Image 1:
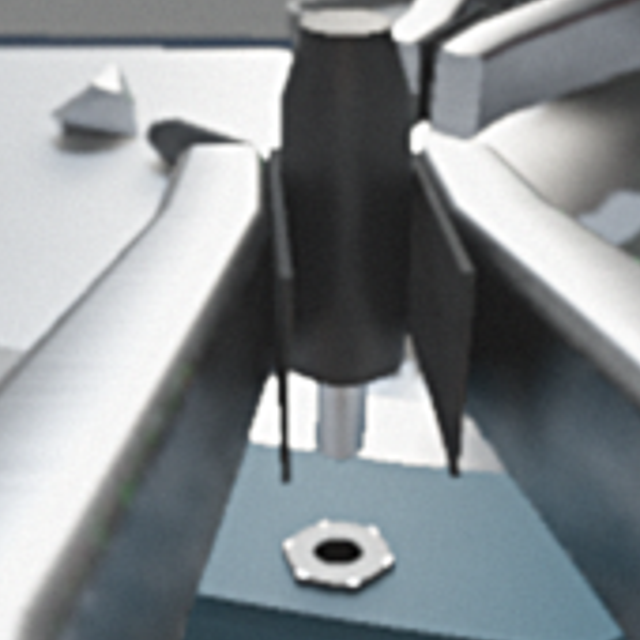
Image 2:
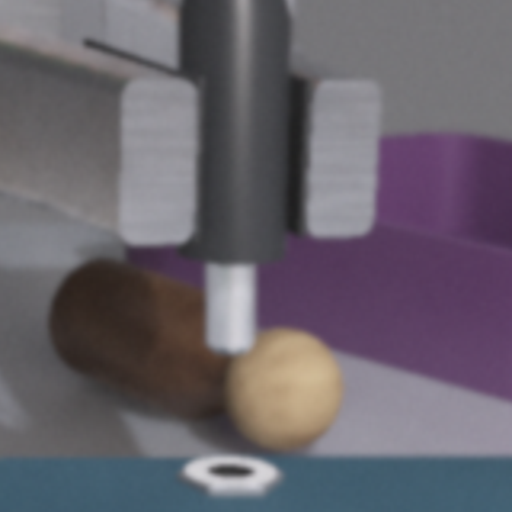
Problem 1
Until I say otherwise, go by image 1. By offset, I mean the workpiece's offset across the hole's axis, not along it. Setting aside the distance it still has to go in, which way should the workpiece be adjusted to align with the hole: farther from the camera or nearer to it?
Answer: Farther

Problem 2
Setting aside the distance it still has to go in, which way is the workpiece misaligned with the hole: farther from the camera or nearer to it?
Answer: Nearer

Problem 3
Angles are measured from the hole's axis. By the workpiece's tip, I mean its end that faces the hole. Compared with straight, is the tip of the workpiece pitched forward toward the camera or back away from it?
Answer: The tip is pitched back away from the camera.

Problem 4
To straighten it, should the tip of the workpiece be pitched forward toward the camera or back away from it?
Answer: The tip should be pitched forward toward the camera.
